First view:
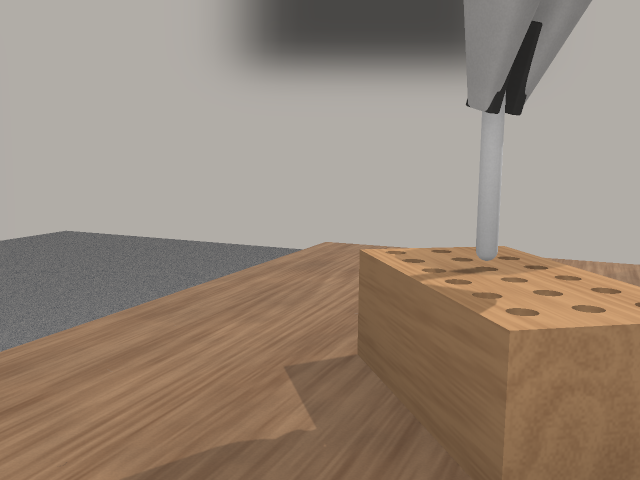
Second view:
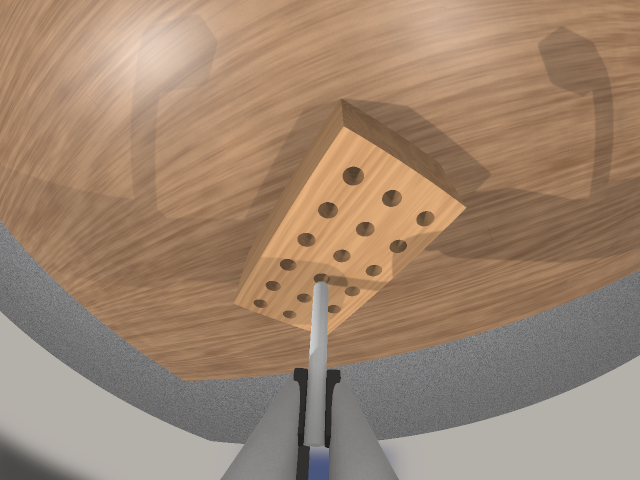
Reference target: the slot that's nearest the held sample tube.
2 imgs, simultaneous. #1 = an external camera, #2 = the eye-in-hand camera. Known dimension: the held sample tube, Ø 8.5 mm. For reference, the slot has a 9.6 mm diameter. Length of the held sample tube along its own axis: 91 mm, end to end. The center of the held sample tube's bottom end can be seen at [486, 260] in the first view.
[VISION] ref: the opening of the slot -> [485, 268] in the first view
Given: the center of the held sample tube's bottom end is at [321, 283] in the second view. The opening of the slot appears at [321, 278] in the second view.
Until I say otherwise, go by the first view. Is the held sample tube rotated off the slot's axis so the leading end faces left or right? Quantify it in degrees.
0.0 deg
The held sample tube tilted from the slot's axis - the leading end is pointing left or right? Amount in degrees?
0.0 deg
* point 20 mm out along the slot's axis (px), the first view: [488, 218]
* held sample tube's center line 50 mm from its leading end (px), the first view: [492, 131]
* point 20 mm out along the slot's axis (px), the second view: [320, 306]
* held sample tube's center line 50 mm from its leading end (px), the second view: [317, 361]
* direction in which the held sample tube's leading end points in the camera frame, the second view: [0.03, -0.67, 0.74]
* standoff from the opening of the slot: 3 mm
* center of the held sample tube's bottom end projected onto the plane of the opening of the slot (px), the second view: [321, 278]
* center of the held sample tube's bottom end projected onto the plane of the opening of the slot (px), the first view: [485, 268]
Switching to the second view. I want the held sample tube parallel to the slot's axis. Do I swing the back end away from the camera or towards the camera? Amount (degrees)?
0.0 deg
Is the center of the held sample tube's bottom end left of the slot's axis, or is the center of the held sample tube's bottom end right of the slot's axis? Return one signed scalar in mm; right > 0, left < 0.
0
